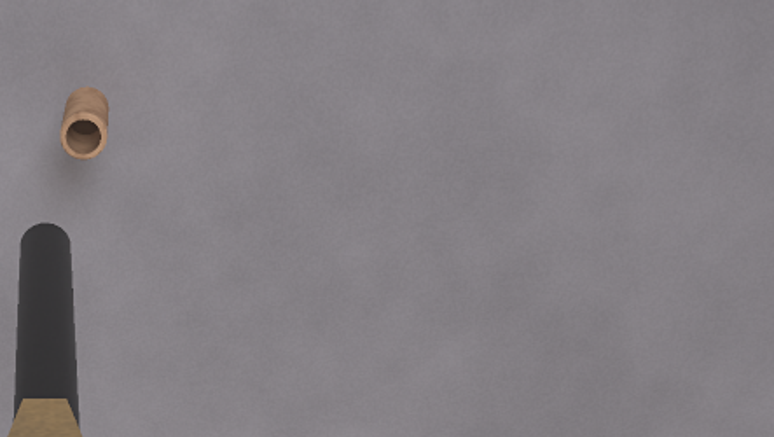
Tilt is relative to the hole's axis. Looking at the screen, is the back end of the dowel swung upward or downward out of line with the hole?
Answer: downward

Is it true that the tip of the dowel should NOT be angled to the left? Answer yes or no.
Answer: yes

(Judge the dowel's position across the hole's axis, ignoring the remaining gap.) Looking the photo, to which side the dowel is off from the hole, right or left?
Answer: Left

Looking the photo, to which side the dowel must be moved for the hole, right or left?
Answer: Right

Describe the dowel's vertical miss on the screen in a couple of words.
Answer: Too far up
